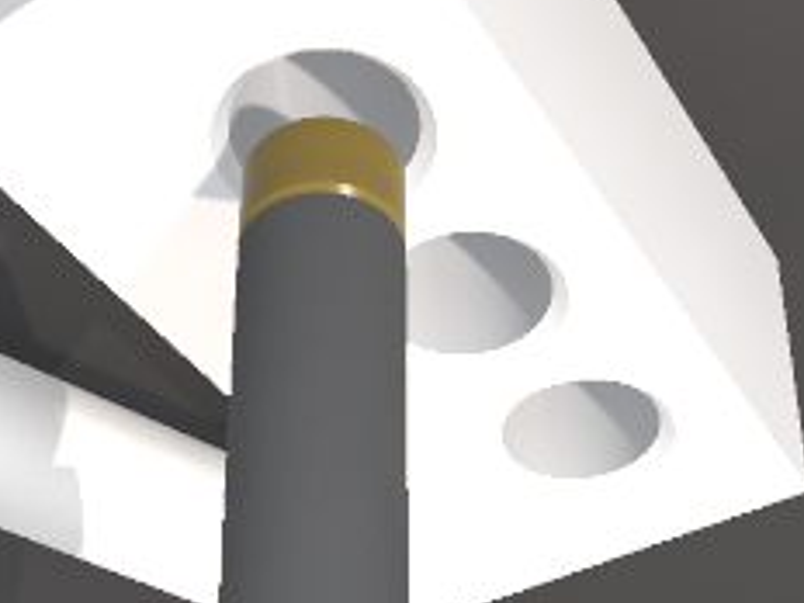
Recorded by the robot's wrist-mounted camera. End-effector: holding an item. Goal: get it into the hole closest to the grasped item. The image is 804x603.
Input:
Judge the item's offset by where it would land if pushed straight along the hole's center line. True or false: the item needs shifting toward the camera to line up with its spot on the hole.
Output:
True
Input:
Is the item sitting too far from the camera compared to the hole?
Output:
Yes
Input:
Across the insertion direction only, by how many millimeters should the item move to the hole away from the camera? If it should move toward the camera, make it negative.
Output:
-0.8 mm
